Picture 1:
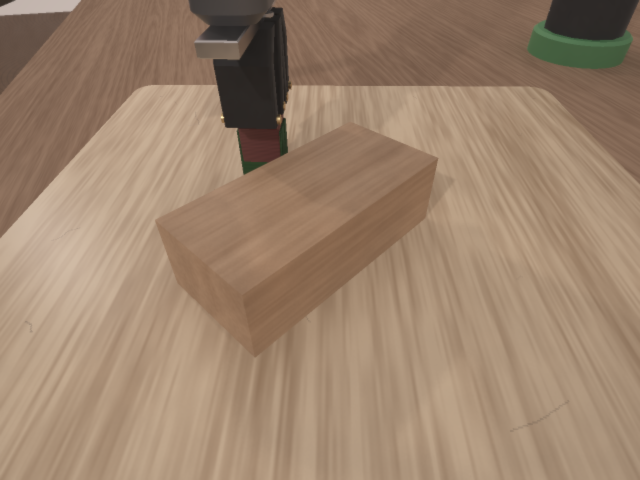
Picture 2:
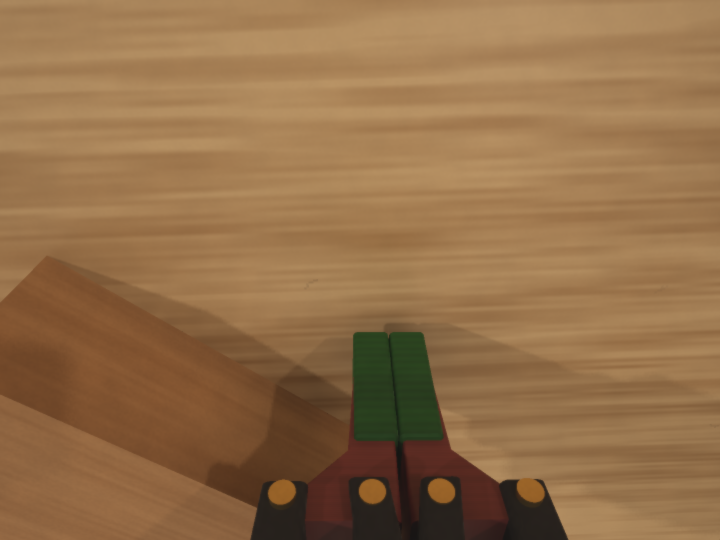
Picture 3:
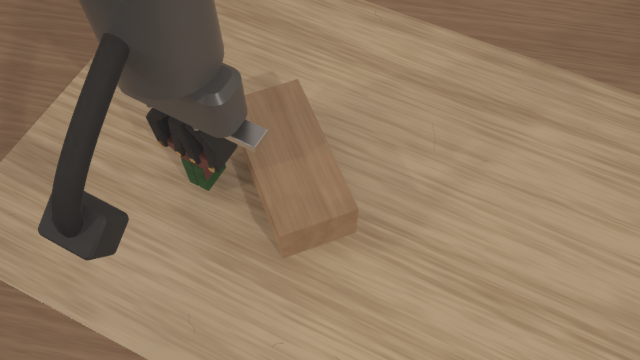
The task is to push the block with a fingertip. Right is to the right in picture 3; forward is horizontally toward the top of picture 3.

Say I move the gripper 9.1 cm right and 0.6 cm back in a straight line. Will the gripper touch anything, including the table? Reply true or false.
true
